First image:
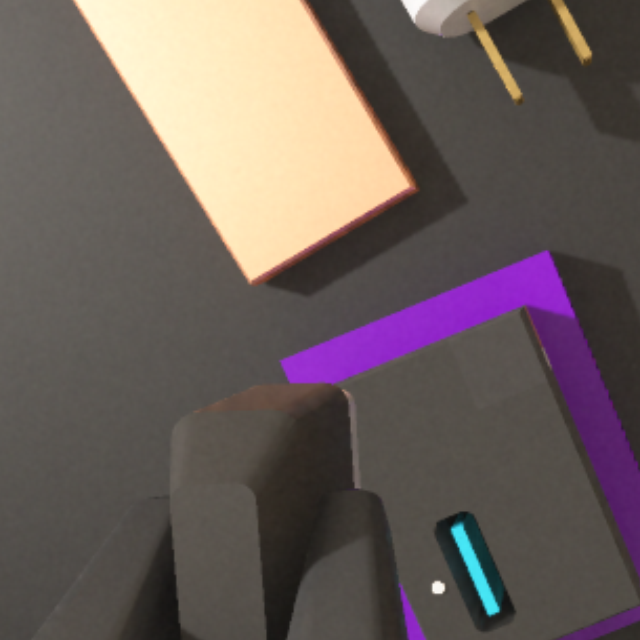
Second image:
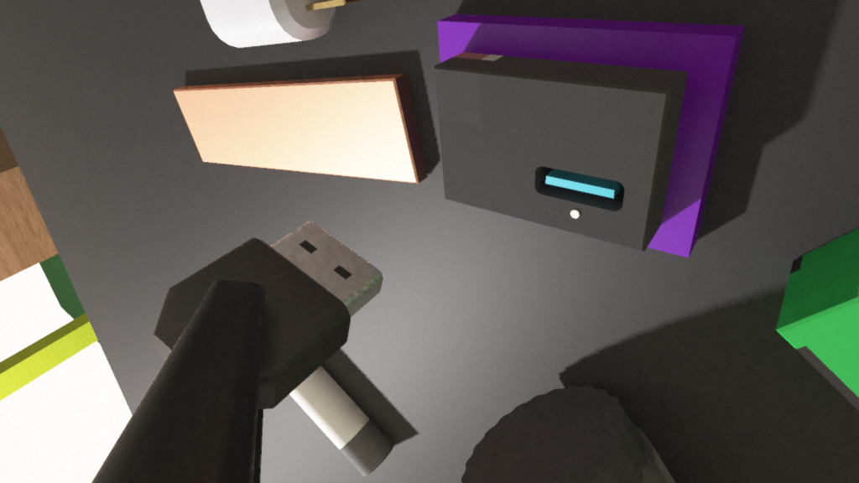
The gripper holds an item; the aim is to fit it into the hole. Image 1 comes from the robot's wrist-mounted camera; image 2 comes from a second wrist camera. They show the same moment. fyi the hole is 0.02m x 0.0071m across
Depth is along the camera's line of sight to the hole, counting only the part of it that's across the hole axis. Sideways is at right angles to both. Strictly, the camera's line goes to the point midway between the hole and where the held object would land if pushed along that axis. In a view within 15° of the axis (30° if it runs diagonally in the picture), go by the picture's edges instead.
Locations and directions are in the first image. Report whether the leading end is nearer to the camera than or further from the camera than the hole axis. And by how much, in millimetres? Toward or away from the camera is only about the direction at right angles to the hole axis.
17 mm nearer
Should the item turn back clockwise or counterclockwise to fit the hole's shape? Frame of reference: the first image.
counterclockwise
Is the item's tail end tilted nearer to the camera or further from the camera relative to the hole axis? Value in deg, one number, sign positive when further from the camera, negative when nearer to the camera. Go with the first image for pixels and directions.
0
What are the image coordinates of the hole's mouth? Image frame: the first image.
(475, 572)
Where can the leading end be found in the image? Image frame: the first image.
(331, 475)
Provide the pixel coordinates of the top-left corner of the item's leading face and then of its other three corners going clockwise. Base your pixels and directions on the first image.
(297, 391), (354, 389), (365, 558), (308, 560)
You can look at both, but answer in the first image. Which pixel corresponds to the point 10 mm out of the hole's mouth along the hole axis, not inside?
(467, 594)
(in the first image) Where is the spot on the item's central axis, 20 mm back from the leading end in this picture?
(276, 526)
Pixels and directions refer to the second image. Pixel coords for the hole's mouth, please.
(577, 188)
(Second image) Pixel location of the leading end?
(344, 256)
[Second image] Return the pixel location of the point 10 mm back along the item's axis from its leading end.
(305, 284)
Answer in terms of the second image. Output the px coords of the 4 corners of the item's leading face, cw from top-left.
(308, 217), (385, 273), (380, 295), (306, 240)
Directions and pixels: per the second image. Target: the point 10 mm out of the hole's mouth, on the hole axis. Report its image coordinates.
(557, 209)
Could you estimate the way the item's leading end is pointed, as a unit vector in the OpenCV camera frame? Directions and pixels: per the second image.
[0.58, -0.48, 0.66]
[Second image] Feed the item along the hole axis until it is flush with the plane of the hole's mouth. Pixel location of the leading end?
(466, 164)
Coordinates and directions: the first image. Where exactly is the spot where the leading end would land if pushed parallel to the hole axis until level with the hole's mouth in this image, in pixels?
(403, 411)
